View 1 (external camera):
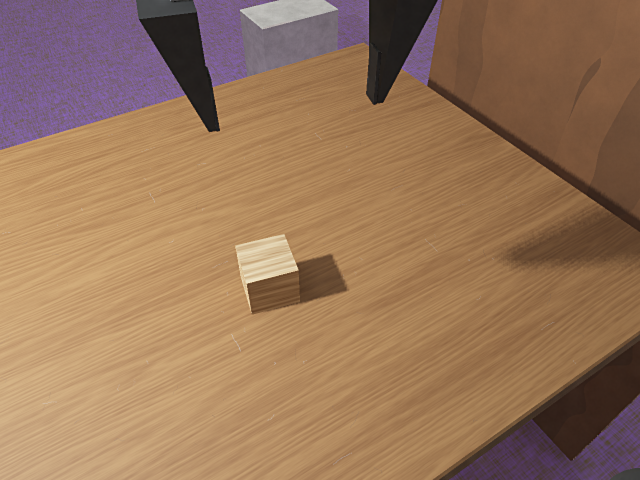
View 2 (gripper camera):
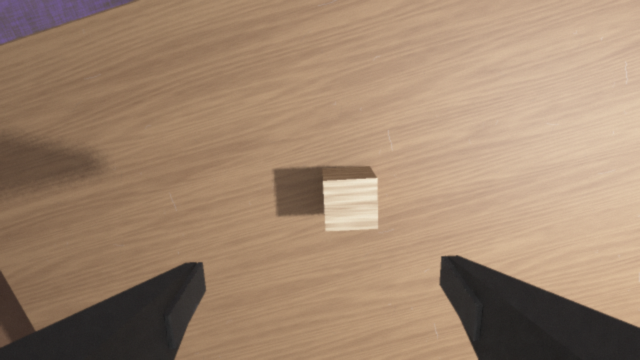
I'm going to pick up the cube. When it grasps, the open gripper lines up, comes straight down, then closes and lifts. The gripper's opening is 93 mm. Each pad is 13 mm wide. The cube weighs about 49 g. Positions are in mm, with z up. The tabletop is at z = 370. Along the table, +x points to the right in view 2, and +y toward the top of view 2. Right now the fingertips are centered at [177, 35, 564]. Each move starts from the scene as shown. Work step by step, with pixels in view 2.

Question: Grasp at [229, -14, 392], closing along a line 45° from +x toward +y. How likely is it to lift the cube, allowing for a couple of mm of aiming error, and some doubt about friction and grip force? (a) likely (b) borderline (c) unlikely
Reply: Open fingertips: [341, 257] and [418, 187]
Their height above the table: 22 mm
Way in: clear.
The fingers overlap it by 21 mm from their tips.
They meet a corner or a slope.
That's too steep for friction to hold.
Answer: c

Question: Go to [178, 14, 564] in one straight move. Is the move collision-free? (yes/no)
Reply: Path of the gripper's tip: [322, 273] to [323, 318]
Height above the table: 194 mm to 194 mm
Nothing is in the way.
Answer: yes

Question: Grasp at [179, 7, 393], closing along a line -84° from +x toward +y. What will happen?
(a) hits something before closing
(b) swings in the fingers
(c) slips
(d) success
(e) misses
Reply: Open fingertips: [316, 149] and [327, 250]
Their height above the table: 23 mm
Way in: clear.
The fingers overlap it by 20 mm from their tips.
Width at the pads: 43 mm
Once gripped, the pads press on it head-on.
Weight: about 49 g
Center of mass: [348, 197], 21 mm horizontally from the middle of where it's gripped
The pads can hold that.
Answer: d

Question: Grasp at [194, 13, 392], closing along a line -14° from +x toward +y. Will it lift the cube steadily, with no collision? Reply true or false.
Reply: Open fingertips: [286, 182] and [389, 207]
Their height above the table: 22 mm
Way in: clear.
The fingers overlap it by 21 mm from their tips.
Width at the pads: 47 mm
Once gripped, the pads press on it about 10° from head-on.
Weight: about 49 g
Center of mass: [348, 197], 1 mm horizontally from the middle of where it's gripped
The pads can hold that.
Answer: true

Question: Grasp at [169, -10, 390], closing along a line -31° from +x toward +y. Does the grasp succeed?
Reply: Open fingertips: [264, 193] and [355, 243]
Their height above the table: 20 mm
Way in: clear.
The fingers overlap it by 24 mm from their tips.
They meet a corner or a slope.
That's too steep for friction to hold.
Answer: No.
